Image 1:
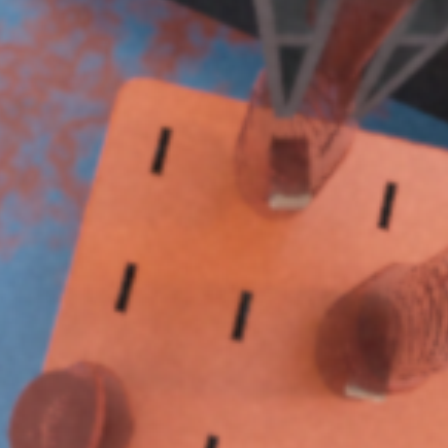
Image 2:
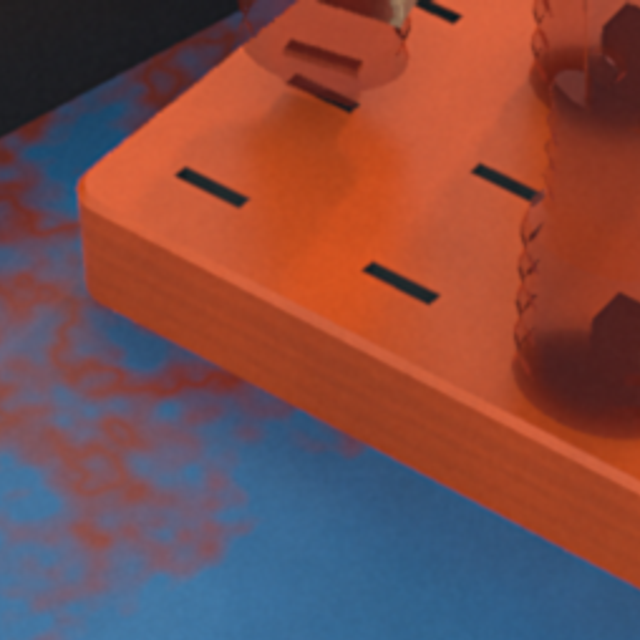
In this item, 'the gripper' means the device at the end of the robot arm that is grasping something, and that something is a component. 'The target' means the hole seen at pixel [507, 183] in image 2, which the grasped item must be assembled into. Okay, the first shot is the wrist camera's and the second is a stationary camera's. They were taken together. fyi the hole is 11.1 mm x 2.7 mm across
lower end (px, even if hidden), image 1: (270, 177)
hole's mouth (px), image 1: (241, 316)
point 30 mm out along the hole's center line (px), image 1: (269, 284)
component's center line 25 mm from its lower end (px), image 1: (295, 130)
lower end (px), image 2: (322, 92)
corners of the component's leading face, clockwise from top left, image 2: (291, 77), (359, 98), (353, 107), (285, 86)
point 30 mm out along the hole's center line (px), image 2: (518, 2)
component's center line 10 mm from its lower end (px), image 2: (323, 34)
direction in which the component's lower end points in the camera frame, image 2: [-0.10, 0.61, 0.79]
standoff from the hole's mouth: 1 mm
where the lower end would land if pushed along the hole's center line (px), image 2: (322, 98)
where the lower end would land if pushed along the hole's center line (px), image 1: (269, 179)

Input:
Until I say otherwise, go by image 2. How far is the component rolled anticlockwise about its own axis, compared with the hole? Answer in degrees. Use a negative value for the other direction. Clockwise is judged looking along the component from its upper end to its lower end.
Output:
14.0

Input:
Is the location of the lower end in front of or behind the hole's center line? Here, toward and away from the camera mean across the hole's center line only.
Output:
behind
